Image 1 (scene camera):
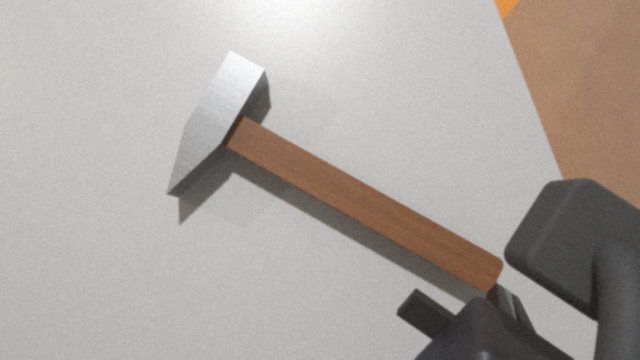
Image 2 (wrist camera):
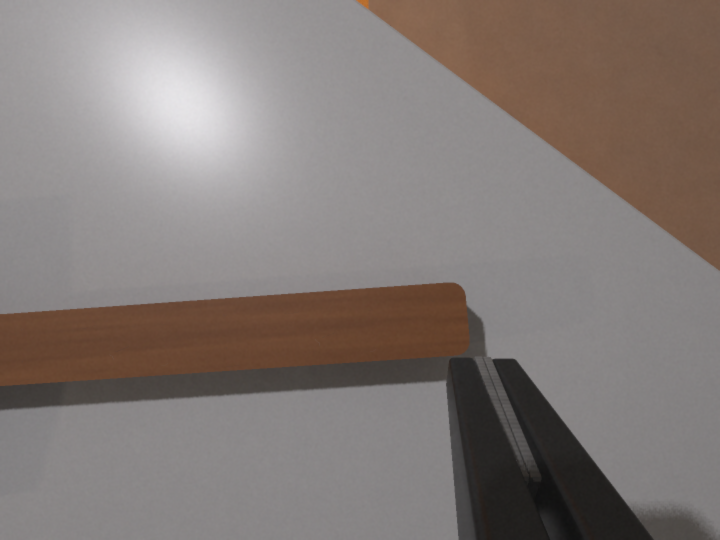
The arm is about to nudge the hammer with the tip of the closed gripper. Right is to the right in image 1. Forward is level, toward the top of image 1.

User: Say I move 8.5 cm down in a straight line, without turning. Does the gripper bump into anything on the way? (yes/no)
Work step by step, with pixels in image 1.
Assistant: Path of the gripper's tip: (502, 294) to (459, 280)
Height above the table: 5.6 cm to -2.9 cm
After 3.4 cm, a finger hits the hammer at (471, 284).
Answer: yes
